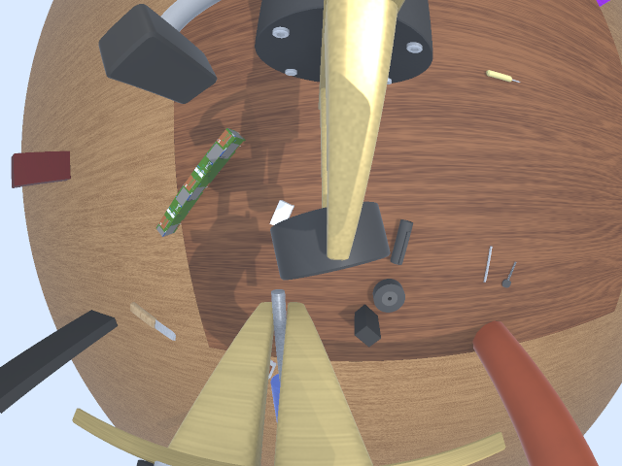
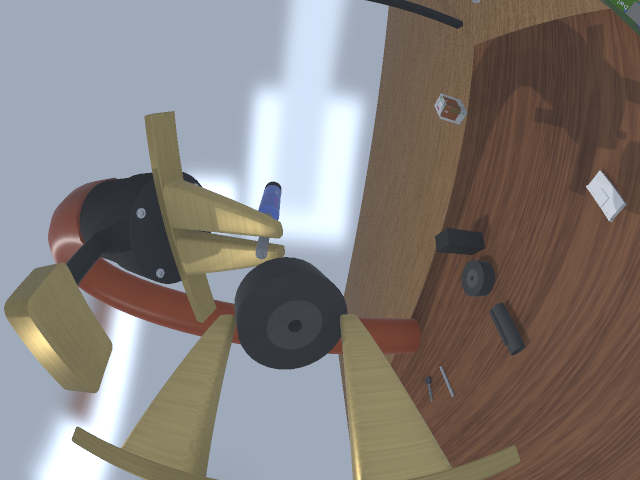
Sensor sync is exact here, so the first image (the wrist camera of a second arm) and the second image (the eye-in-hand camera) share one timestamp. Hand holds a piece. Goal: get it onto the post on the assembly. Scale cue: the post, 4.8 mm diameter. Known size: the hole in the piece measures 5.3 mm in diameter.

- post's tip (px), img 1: (278, 291)
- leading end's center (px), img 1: (336, 267)
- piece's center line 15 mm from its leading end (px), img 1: (326, 227)
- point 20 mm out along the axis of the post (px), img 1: (275, 234)
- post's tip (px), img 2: (261, 254)
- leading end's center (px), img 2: (283, 303)
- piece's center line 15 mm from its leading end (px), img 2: (292, 321)
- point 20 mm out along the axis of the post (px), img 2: (256, 284)
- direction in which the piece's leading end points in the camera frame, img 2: [-0.35, -0.22, 0.91]
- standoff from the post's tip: 6 mm
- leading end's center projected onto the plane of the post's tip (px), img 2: (283, 293)
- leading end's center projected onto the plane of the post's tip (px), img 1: (335, 284)
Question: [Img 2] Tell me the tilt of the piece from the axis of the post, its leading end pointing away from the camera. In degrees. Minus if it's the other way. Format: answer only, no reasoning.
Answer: 15
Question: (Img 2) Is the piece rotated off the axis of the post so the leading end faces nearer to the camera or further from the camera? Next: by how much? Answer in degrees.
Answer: further, 15°
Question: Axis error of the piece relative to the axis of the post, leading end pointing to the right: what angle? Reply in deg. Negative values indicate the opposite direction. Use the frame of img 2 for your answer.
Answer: -12
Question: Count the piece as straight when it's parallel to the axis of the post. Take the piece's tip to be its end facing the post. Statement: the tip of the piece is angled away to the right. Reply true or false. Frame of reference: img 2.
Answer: false
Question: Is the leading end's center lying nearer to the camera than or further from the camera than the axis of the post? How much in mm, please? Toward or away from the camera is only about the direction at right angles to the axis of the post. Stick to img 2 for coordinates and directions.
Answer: further, 19 mm
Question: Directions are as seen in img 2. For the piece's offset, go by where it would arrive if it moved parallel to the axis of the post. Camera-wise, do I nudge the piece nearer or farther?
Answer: nearer
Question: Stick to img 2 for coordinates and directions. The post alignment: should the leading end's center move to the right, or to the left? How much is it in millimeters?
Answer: left, 10 mm
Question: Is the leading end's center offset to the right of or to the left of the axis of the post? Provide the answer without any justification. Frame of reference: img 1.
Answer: right
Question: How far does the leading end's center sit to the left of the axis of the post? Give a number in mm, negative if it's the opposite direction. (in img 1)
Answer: -21
